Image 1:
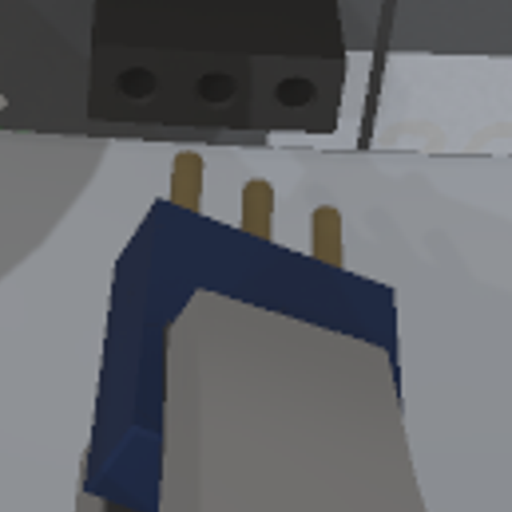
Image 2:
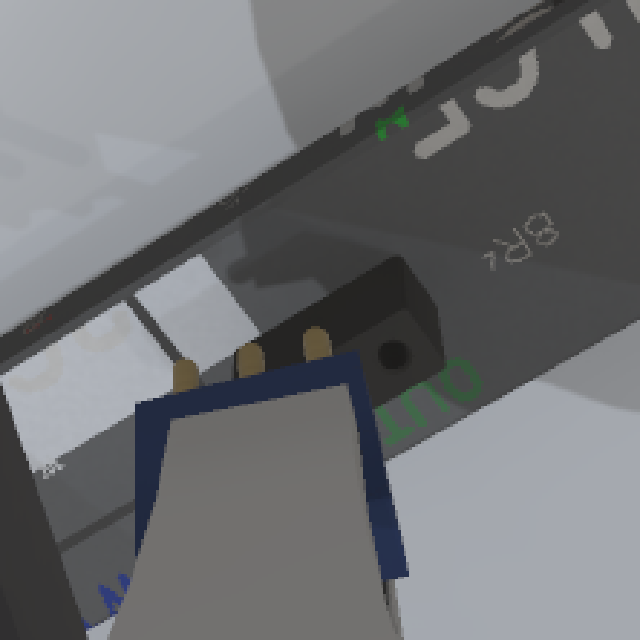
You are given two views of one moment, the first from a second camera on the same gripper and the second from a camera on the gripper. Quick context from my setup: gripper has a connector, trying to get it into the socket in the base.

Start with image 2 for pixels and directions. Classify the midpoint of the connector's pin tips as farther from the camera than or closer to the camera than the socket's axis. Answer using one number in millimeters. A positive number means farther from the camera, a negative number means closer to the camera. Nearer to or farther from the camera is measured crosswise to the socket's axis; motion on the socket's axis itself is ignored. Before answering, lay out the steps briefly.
Image 2: tip at (250, 354), socket at (337, 389)
Image 1: tip at (257, 190), socket at (216, 90)
Let g be the gap along the axis, d the offset away from image 2's camera, and s the offset to the right in image 2
s ≈ -6.7 mm
In image 2 it looks -2.9 mm out along the axis: 0.49 g + 0.87 d + 0.04 s = -2.9
In image 1 it looks 6.9 mm out along the axis: 0.59 g - 0.61 d - 0.53 s = 6.9
Solving: g = 1.6 mm, d = -3.9 mm
=> -3.9

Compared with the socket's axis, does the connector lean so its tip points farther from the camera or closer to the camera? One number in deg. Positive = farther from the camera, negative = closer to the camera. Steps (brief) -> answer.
Tip at (250, 354)
10 mm back along its center line: (257, 418)
If it were straight, that would be at (248, 420)
The difference has a component of 2.1 px closer to the camera
At about 12.18 px/mm, that's 2.1 / 12.18 = 0.2 mm
Its tail end leans asin(0.2 / 10) = 1° that way, so its tip points farther from the camera
=> 1

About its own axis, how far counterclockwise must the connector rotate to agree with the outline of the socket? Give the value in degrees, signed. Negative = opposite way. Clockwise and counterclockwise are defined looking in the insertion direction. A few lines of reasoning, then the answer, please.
Across its tip, its midline runs from (173, 373) to (327, 336)
Matched to the socket, that would run from (185, 395) to (316, 313)
So it's rolled about 21° clockwise
=> 21
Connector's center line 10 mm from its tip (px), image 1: (254, 286)
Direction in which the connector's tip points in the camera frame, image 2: [-0.06, -0.45, 0.89]
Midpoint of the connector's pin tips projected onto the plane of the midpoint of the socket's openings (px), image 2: (250, 344)
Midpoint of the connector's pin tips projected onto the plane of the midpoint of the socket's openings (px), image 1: (256, 175)
